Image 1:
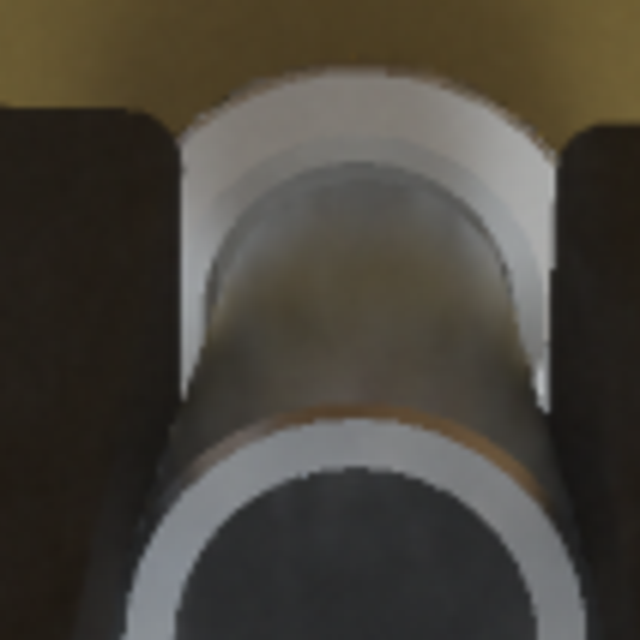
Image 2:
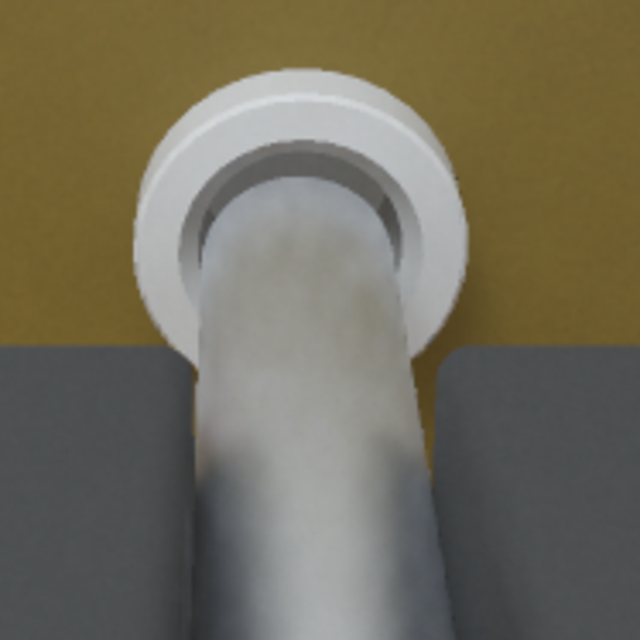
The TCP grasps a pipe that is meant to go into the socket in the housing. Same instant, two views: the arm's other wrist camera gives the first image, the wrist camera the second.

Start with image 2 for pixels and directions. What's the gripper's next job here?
It's lined up and straight, so slide it straight in.
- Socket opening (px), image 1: [358, 320]
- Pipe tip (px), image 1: [364, 325]
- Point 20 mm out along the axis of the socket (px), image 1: [356, 380]
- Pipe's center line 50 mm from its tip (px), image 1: [359, 512]
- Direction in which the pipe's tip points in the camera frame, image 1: [0.02, -0.15, 0.99]
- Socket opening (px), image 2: [300, 255]
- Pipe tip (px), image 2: [297, 266]
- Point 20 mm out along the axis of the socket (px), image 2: [309, 378]
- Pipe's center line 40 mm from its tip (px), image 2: [316, 552]
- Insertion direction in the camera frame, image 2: [0.00, -0.51, 0.86]
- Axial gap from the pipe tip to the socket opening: 1.8 mm
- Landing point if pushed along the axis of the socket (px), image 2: [296, 256]
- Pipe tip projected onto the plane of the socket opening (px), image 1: [364, 320]

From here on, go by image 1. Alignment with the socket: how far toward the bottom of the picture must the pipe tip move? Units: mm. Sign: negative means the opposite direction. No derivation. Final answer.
0.0
